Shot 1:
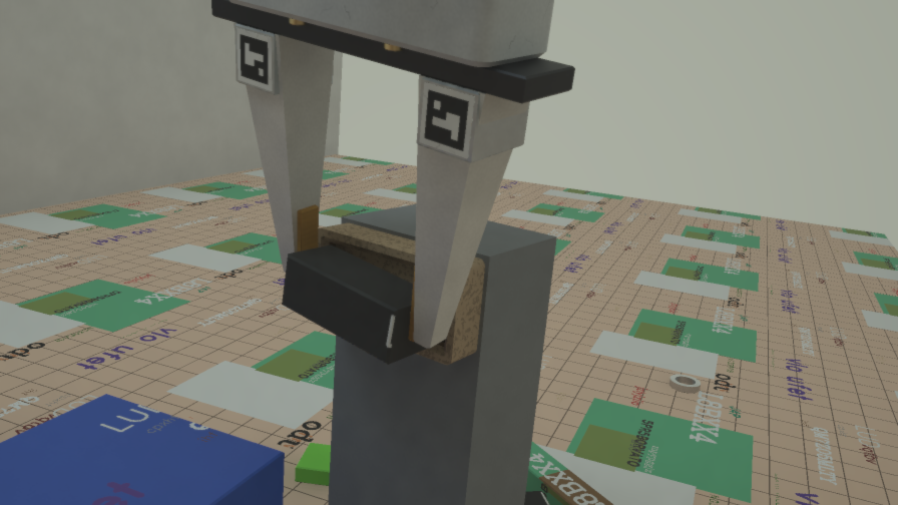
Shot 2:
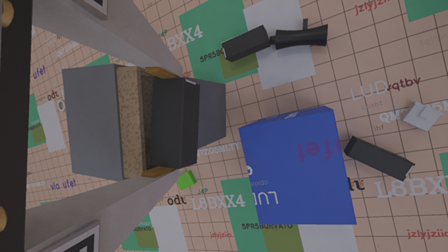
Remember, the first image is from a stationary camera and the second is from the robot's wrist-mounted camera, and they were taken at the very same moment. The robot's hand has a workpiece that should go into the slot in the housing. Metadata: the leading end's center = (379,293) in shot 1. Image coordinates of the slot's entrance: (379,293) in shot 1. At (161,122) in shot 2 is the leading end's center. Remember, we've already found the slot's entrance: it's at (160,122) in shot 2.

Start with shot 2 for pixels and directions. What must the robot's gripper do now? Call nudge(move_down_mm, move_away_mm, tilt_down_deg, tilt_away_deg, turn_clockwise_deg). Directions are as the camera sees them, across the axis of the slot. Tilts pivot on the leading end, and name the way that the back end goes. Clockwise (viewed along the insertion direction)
nudge(0.0, -0.2, 0, 0, -7)
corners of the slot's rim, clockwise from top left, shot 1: (324,242), (446,278), (440,348), (322,305)
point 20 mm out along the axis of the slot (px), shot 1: (335,306)
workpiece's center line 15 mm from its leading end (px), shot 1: (346,303)
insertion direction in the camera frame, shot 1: [0.60, -0.16, 0.79]
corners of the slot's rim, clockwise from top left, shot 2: (143,75), (170,79), (174,160), (149,171)
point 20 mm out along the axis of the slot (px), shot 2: (190,123)
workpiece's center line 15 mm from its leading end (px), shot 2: (183,123)
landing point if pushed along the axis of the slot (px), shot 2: (160,122)
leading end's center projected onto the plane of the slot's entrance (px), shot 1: (379,293)
